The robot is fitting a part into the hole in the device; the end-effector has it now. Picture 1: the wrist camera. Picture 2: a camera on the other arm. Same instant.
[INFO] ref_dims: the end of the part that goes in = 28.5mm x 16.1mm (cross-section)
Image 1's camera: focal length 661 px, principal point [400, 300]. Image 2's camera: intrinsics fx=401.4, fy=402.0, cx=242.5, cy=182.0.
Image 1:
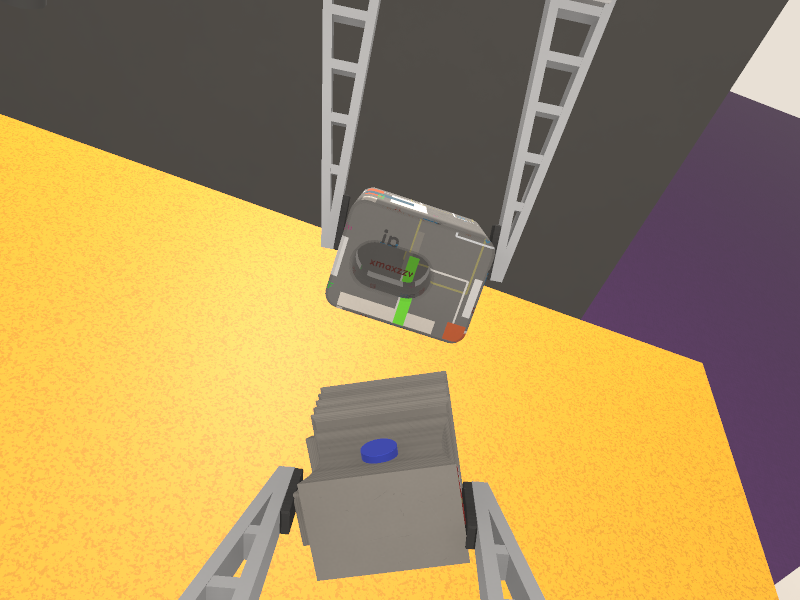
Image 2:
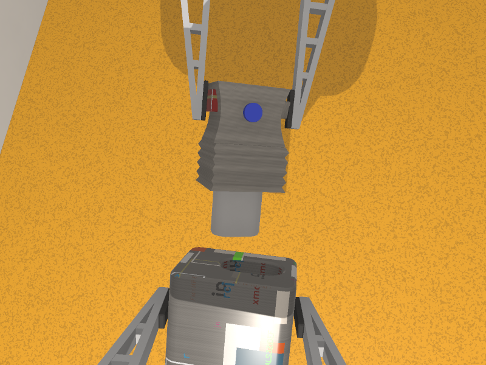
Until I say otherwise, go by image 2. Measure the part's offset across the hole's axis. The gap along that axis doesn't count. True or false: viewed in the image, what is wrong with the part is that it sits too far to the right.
False
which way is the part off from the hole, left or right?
left
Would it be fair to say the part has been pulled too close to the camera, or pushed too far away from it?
pushed
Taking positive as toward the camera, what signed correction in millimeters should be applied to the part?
+46.6 mm
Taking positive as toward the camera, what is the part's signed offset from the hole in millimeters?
-46.6 mm
